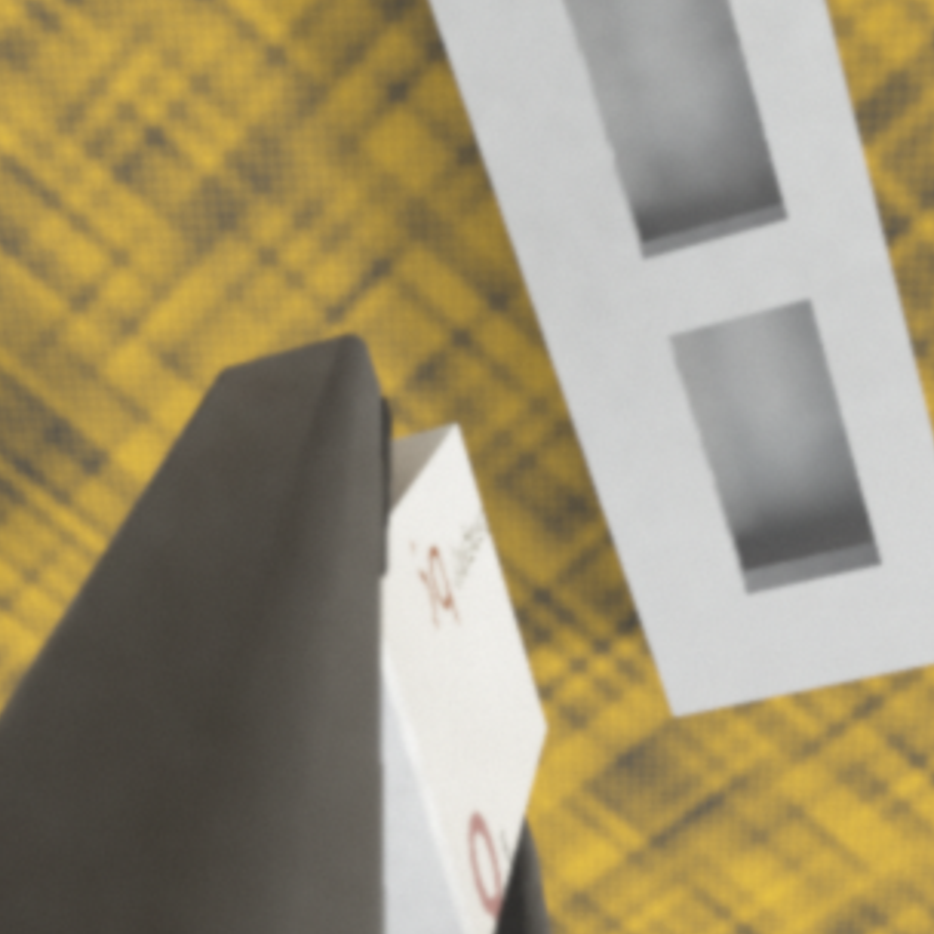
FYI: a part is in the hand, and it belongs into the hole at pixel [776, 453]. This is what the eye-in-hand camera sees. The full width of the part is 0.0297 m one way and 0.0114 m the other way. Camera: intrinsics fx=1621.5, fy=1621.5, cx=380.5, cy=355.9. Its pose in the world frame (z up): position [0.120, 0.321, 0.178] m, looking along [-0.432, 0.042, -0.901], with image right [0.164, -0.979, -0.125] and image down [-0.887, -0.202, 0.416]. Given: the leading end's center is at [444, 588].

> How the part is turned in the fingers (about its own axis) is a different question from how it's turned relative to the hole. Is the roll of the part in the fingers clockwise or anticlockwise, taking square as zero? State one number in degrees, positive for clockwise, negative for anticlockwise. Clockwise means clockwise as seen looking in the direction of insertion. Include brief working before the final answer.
Across its leading end, its midline runs from [392, 600] to [497, 576]
Square in the fingers, that would run from [391, 599] to [497, 578]
So it's rolled about 2° anticlockwise
Final answer: -2
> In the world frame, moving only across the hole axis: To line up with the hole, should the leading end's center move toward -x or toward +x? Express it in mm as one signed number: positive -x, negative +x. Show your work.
Move to the right ≈ 33.2 mm, along [0.24, -0.97, 0.00]
Move away from the viewer ≈ 4.1 mm, along [-0.97, -0.24, 0.00]
x: 33.2 × 0.24 + 4.1 × -0.97 = 4.0 mm
Final answer: -4.0
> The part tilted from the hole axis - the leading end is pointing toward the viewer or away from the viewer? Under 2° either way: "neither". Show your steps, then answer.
Leading end at [444, 588]
20 mm back along its center line: [403, 667]
If it were straight, that would be at [422, 722]
The difference has a component of 50.1 px toward the viewer
At about 10.21 px/mm, that's 50.1 / 10.21 = 4.9 mm
Its back end leans asin(4.9 / 20) = 14° that way, so its leading end points away from the viewer
Final answer: Away
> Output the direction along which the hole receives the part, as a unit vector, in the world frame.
[0.00, 0.00, -1.00]
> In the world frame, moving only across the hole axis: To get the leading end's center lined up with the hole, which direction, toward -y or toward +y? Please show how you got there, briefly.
Move to the right ≈ 33.2 mm, along [0.24, -0.97, 0.00]
Move away from the viewer ≈ 4.1 mm, along [-0.97, -0.24, 0.00]
y: 33.2 × -0.97 + 4.1 × -0.24 = -33.2 mm
Final answer: -y
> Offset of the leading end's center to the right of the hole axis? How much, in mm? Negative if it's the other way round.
-33.2
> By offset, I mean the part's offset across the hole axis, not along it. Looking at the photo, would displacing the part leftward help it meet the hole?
No
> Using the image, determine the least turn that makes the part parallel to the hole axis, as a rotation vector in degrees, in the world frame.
[7, -13, 0]
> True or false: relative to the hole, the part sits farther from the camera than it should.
False
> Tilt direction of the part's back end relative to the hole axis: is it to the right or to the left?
Left
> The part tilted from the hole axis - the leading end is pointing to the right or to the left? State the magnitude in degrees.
Right, 4°
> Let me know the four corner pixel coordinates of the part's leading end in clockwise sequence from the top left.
[348, 455], [453, 429], [539, 721], [434, 742]
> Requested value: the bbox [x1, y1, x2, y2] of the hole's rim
[666, 298, 882, 595]
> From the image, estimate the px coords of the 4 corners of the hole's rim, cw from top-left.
[666, 336], [810, 298], [882, 564], [746, 595]
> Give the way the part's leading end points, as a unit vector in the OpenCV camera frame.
[0.20, -0.18, 0.96]
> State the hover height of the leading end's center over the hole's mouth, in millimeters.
33.6 mm
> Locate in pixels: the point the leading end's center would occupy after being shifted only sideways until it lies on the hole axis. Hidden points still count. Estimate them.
[812, 627]
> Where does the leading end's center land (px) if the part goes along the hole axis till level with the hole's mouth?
[471, 424]
